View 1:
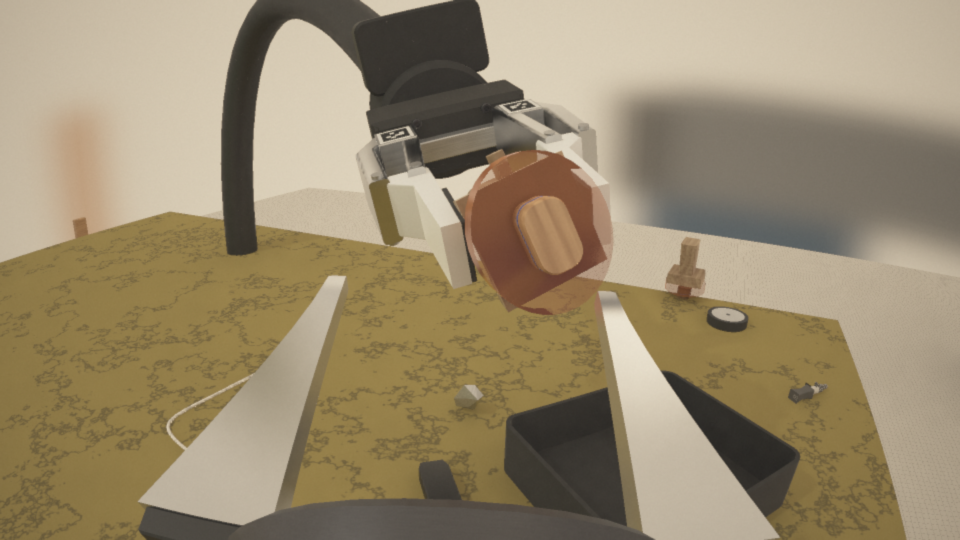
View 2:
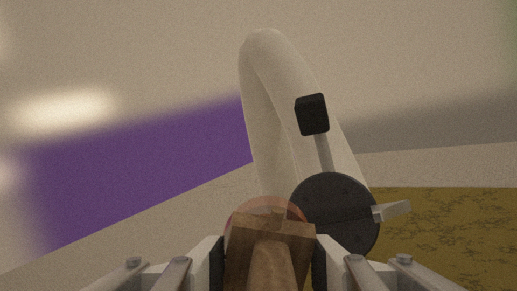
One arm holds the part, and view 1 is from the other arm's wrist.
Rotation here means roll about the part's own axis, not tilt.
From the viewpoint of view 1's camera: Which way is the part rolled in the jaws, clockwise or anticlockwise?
Anticlockwise

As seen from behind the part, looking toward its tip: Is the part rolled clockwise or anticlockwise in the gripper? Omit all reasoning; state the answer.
Clockwise

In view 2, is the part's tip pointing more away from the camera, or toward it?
Away
